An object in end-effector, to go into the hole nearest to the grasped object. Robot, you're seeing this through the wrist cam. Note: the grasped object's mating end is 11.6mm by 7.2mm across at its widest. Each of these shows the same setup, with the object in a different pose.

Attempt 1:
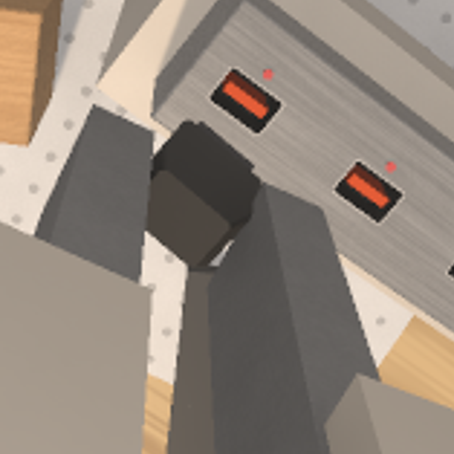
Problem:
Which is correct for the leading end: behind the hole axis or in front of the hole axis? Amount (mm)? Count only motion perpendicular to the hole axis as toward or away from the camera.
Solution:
Behind, 0.9 mm
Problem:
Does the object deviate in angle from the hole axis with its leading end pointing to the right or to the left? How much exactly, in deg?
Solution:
Right, 8 degrees
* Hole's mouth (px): (245, 101)
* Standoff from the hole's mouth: 27.8 mm

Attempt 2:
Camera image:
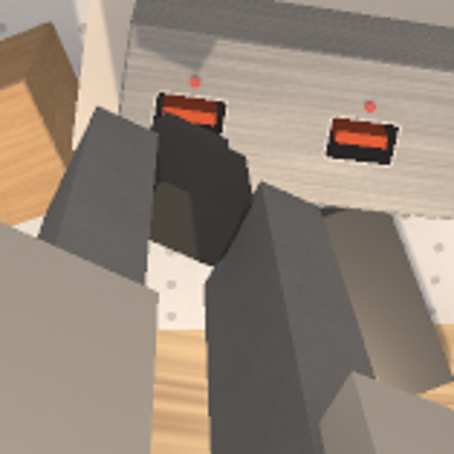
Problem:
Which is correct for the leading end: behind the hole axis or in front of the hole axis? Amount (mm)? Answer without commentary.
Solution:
In front, 0.2 mm
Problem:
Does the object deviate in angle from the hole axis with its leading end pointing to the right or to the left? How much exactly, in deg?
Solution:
Left, 1 degree
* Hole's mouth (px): (189, 117)
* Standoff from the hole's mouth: 11.6 mm

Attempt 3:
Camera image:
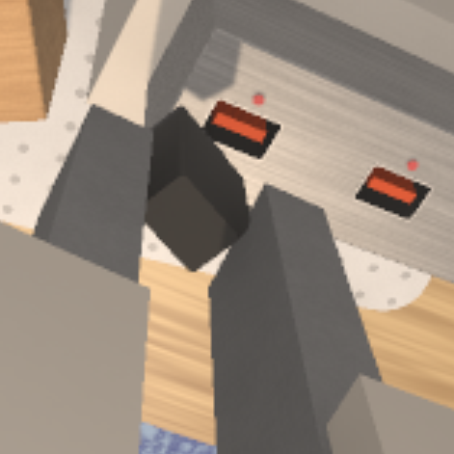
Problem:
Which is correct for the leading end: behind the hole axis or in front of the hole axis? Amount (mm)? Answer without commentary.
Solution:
In front, 2.3 mm
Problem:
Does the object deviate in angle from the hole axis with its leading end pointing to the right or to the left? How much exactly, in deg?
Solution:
Left, 1 degree
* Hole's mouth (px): (240, 130)
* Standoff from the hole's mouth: 7.3 mm

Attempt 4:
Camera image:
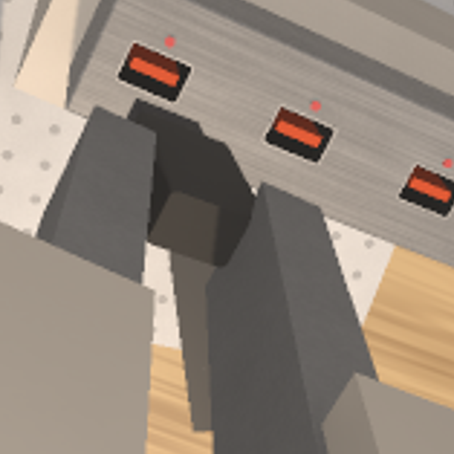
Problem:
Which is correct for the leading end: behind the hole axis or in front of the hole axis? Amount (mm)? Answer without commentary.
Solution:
Behind, 1.3 mm
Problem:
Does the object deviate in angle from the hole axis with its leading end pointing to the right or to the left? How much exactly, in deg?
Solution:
Left, 5 degrees
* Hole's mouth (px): (154, 73)
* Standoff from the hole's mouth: 26.8 mm

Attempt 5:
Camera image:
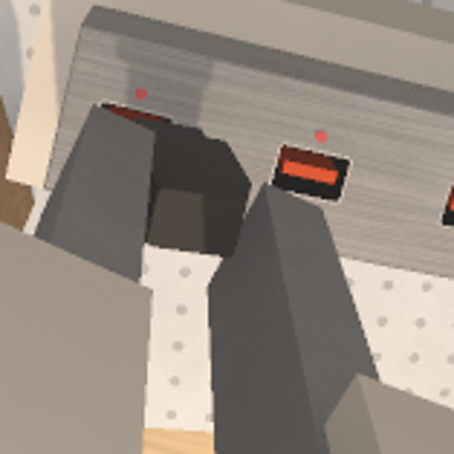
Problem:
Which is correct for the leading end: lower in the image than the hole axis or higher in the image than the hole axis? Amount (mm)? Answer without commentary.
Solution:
Lower, 1.0 mm
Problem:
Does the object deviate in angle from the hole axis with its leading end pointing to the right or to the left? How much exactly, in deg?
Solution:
Left, 8 degrees
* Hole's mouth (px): (132, 132)
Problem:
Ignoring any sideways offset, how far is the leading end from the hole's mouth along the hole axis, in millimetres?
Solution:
Can't tell exactly from nearly end-on: probably 0 to 16 mm. A side view would help.

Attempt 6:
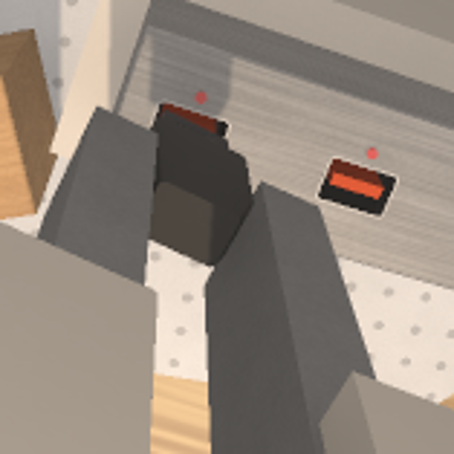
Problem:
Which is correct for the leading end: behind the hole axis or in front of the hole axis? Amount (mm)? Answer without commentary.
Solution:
0.0 mm
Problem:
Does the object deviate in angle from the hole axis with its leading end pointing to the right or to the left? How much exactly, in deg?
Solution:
Left, 1 degree
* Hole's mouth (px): (187, 133)
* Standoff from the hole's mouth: 5.0 mm

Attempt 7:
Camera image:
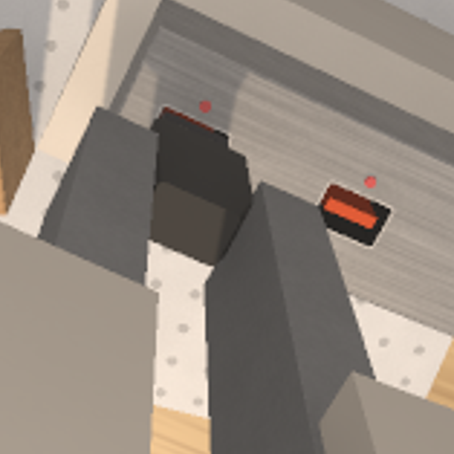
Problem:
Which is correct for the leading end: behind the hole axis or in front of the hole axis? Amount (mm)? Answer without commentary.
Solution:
0.0 mm
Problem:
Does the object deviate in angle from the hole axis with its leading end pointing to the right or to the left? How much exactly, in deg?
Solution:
0 degrees
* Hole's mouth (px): (187, 141)
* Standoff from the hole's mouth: 1.1 mm

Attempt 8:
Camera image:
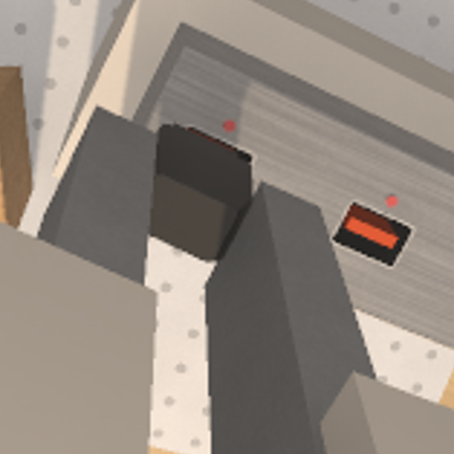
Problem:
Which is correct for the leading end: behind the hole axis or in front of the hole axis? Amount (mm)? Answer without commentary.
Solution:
In front, 1.3 mm
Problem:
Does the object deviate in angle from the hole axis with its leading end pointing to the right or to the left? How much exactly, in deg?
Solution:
Right, 4 degrees
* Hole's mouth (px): (211, 161)
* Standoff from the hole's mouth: 0.7 mm
